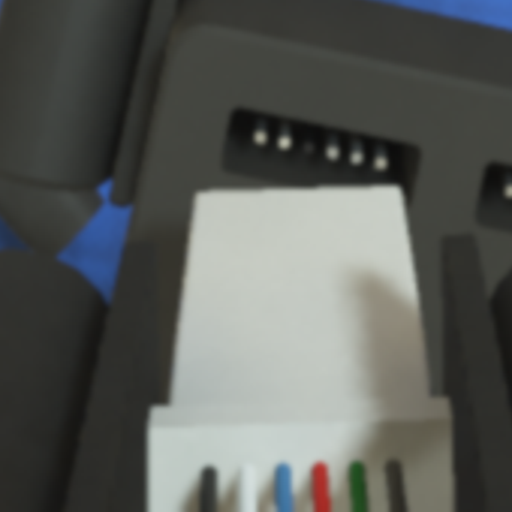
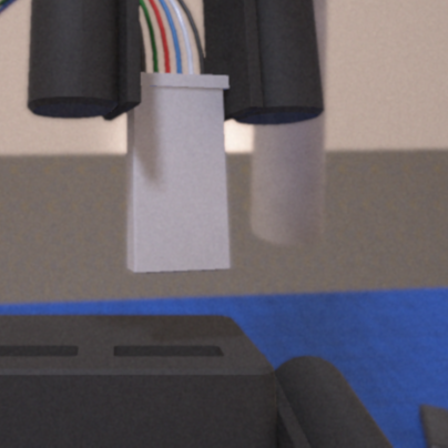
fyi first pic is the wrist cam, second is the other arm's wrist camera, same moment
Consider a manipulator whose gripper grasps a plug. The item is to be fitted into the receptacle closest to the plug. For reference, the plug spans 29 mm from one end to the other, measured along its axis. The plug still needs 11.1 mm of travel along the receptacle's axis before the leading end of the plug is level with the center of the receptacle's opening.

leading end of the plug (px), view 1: [298, 219]
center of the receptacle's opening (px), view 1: [320, 158]
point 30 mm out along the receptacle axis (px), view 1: [330, 368]
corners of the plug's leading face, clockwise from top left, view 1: [195, 190], [400, 184], [401, 247], [195, 253]
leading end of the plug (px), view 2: [178, 270]
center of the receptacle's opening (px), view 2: [167, 350]
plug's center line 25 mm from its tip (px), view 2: [174, 103]
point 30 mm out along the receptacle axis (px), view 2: [163, 141]
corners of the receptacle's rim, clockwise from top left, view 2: [113, 345], [218, 345], [225, 356], [113, 356]
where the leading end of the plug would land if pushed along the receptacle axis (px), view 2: [180, 350]
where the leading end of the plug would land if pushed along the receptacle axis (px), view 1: [297, 154]
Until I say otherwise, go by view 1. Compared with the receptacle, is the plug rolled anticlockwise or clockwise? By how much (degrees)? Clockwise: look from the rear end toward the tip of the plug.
anticlockwise, 13 degrees
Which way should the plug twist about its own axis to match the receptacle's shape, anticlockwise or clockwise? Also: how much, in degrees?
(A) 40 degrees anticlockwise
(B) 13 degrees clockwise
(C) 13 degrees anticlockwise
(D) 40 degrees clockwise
B
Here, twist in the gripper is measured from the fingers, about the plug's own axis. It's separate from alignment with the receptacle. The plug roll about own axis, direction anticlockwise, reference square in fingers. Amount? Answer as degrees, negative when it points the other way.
0
